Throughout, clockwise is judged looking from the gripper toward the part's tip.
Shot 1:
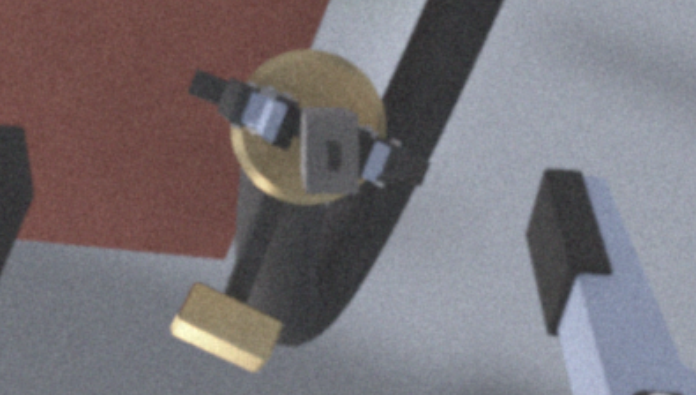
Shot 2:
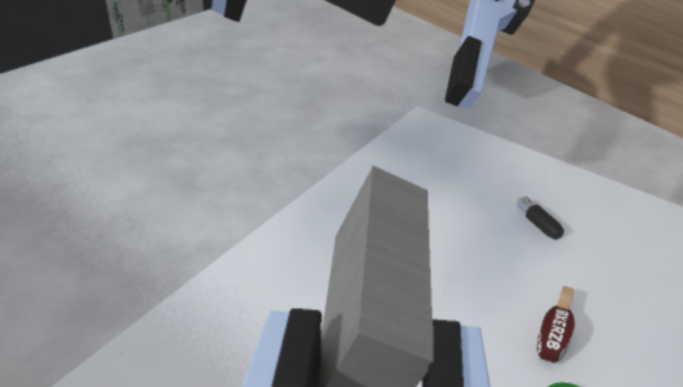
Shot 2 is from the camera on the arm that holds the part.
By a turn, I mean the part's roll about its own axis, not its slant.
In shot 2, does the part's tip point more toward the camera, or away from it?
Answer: away
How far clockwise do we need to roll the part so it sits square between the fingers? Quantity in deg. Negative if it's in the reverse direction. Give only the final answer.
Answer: -22
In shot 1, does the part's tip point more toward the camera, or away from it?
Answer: toward
